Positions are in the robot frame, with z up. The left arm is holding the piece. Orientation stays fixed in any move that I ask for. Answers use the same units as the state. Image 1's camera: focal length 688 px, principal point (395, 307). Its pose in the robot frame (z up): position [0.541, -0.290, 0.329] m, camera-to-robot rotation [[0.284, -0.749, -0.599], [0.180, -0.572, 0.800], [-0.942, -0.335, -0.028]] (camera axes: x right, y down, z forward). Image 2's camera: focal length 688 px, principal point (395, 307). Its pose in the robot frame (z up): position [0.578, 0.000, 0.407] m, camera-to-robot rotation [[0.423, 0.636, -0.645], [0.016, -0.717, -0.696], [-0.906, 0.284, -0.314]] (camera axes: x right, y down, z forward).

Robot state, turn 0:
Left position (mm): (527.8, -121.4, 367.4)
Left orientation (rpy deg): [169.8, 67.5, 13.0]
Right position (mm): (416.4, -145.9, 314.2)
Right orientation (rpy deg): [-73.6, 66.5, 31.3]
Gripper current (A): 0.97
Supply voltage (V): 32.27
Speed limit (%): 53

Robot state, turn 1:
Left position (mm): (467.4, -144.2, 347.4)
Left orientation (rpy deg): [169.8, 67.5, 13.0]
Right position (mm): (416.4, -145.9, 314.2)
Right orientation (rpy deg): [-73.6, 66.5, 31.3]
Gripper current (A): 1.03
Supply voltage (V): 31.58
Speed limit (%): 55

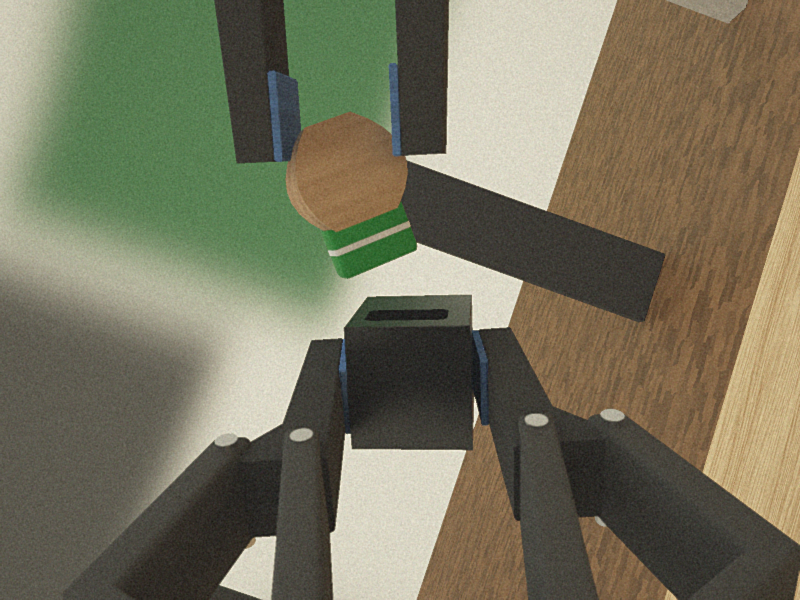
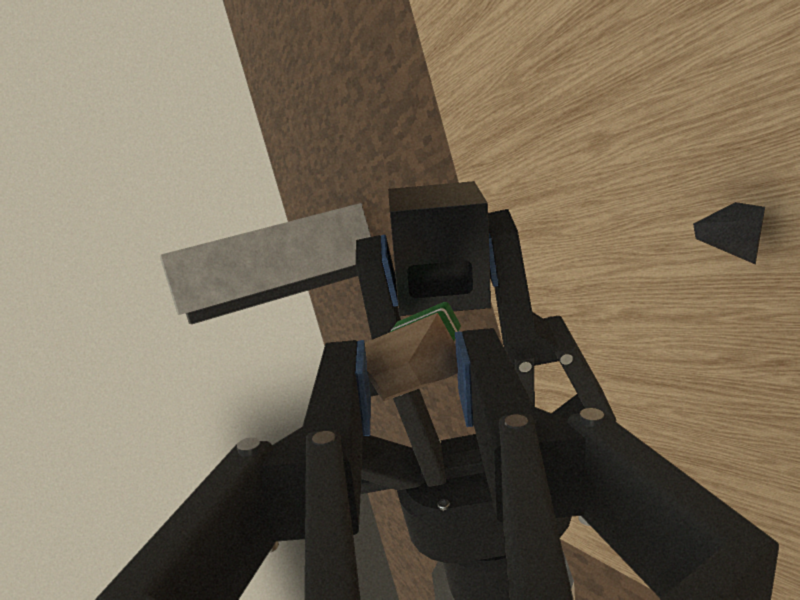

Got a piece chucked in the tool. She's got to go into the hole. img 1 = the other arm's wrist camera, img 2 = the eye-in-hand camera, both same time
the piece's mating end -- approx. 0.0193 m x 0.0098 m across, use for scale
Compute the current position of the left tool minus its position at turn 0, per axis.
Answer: (-60.4, -22.8, -20.0)
